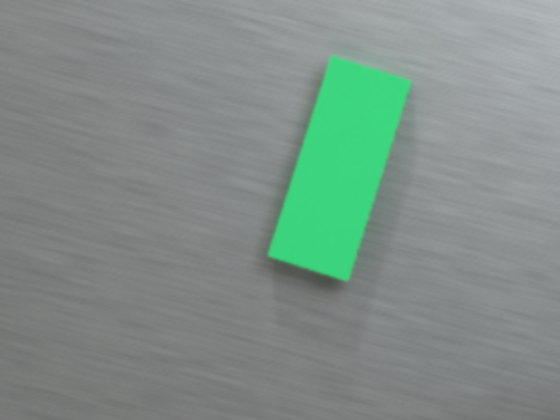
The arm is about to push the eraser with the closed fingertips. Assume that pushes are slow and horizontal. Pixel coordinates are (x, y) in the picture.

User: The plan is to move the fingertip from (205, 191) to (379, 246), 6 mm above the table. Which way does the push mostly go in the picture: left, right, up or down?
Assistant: right

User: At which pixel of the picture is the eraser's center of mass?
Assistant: (341, 167)

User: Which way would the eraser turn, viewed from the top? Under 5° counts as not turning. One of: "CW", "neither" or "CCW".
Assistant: CCW
